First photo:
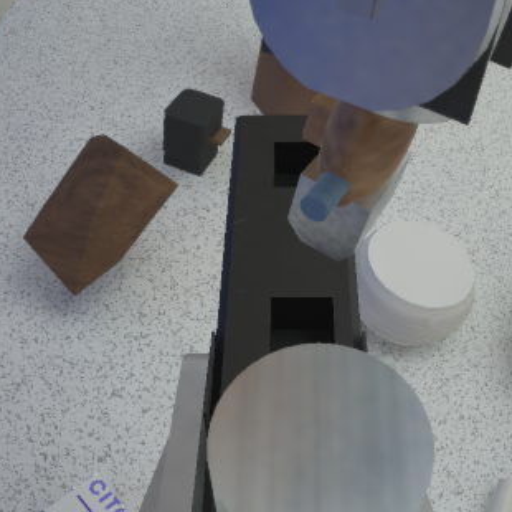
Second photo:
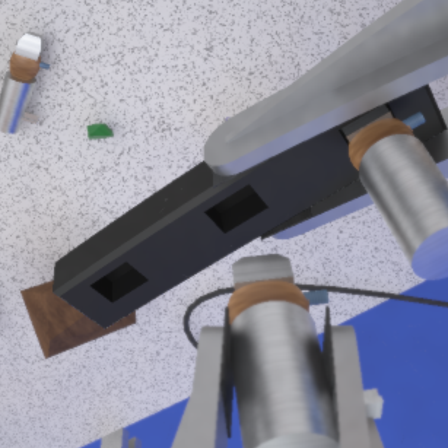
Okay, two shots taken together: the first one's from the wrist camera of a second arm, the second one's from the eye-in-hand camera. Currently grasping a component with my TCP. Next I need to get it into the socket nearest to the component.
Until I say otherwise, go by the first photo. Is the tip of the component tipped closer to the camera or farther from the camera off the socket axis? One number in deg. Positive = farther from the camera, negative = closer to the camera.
1
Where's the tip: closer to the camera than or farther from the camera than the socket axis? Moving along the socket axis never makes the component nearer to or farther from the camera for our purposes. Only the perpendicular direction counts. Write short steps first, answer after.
The first photo: tip at (333,232), socket at (302,333)
The second photo: tip at (259,264), socket at (236,209)
Let g be the gap along the axis, d the offset away from the first photo's camera, and s the offset to the right in the first photo
s ≈ 3.9 mm
In the first photo it looks 13.7 mm out along the axis: 0.58 g + 0.82 d - 0.02 s = 13.7
In the second photo it looks 2.1 mm across the axis (right is positive): -0.95 d - 0.3 s = 2.1
Solving: g = 28.6 mm, d = -3.4 mm
Final answer: closer
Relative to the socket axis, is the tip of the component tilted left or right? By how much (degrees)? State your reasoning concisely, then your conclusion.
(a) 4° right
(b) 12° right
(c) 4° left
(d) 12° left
Tip at (333,232)
20 mm back along its center line: (376,117)
If it were straight, that would be at (341,111)
The difference has a component of 35.6 px right
At about 8.76 px/mm, that's 35.6 / 8.76 = 4.1 mm
Its tail end leans asin(4.1 / 20) = 12° that way, so its tip points left
Final answer: d
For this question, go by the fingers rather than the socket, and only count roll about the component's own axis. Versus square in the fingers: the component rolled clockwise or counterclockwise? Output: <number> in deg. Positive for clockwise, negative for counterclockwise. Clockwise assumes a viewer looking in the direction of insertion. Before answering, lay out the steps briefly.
Across its tip, its midline runs from (314,222) to (351,242)
Square in the fingers, that would run from (315,221) to (351,243)
So it's rolled about 2° counterclockwise
Final answer: -2
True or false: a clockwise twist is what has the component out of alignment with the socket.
True
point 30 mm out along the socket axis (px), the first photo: (306,207)
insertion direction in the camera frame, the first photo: [0.05, 0.59, 0.80]
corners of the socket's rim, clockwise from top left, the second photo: (203,212), (249,183), (268,207), (224,233)
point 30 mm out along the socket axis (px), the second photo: (255,282)
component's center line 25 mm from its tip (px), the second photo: (271,329)
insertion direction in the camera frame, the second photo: [-0.16, -0.74, 0.66]
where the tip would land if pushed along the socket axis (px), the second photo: (240,195)
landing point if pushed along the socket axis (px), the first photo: (323,350)
